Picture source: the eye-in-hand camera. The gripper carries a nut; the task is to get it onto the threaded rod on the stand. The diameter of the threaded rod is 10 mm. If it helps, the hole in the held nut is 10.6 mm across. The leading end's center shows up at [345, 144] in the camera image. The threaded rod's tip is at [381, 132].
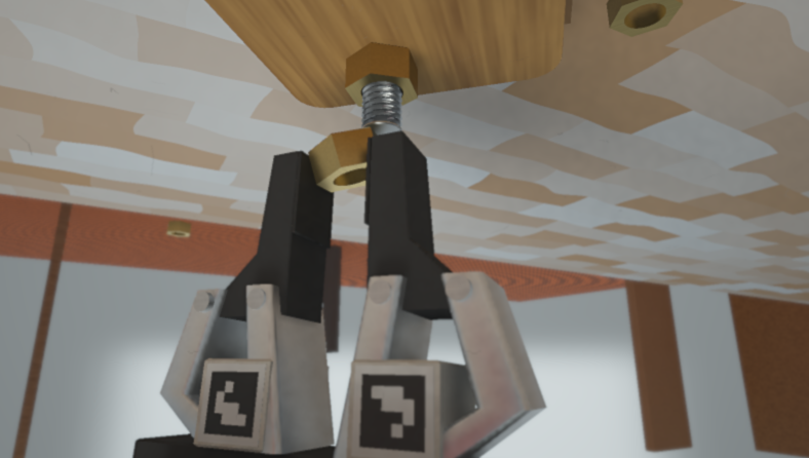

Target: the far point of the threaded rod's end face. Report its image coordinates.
[380, 140]

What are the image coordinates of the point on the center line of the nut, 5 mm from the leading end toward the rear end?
[350, 163]

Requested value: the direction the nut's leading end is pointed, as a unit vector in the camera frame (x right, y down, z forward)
[-0.28, -0.94, 0.22]

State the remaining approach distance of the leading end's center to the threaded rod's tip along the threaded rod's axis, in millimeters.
3.3 mm

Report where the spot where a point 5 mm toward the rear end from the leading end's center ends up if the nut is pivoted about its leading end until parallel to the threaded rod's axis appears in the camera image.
[344, 164]

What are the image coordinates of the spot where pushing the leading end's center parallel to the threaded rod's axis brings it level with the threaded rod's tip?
[345, 132]

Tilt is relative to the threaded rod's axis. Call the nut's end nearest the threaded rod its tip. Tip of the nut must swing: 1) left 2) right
2

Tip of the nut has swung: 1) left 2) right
1

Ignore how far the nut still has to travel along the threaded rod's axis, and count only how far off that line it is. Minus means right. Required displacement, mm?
-8.7 mm

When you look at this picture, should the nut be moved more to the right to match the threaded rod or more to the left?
right

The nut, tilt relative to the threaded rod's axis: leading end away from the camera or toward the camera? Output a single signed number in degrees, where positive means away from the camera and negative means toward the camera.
-1.8

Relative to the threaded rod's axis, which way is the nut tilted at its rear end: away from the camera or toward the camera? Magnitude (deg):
Away, 1.8°
